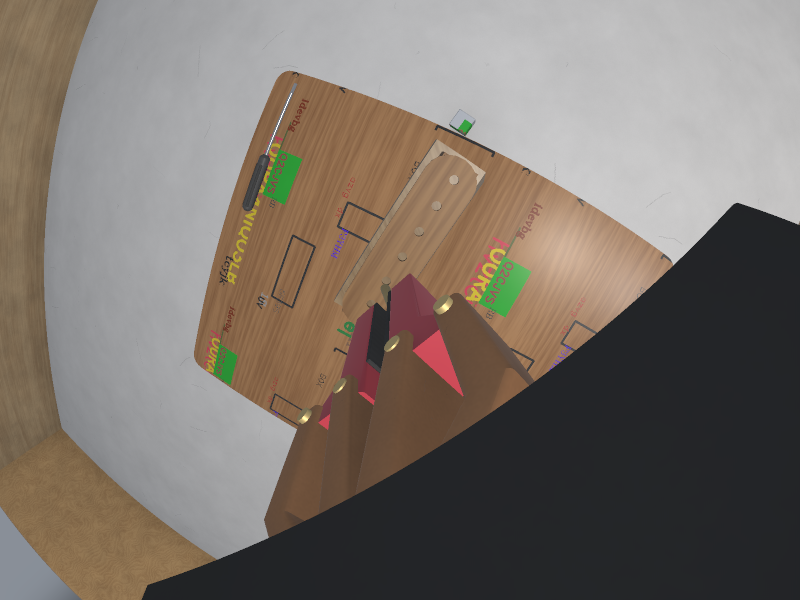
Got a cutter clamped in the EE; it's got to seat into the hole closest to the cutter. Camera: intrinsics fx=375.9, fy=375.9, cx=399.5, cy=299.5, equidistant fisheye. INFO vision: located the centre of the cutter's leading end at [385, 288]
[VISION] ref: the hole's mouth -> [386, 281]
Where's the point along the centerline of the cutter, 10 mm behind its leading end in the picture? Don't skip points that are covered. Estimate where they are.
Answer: [387, 293]
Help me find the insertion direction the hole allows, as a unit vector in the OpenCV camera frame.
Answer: [0.01, -0.40, 0.92]
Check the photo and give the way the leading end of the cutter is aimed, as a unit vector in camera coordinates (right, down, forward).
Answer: [-0.14, -0.28, 0.95]
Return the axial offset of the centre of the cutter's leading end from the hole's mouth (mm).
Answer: 11.2 mm
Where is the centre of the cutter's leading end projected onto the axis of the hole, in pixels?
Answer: [385, 289]
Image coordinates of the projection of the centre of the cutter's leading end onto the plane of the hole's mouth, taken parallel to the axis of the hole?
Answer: [386, 279]
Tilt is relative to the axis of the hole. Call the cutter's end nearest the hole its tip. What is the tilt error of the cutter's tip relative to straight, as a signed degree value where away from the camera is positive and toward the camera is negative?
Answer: +8°
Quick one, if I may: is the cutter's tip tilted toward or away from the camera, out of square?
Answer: Away
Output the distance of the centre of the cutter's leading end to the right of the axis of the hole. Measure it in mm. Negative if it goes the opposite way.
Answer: -0.2
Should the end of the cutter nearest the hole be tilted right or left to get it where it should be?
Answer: right
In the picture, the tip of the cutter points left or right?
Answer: left
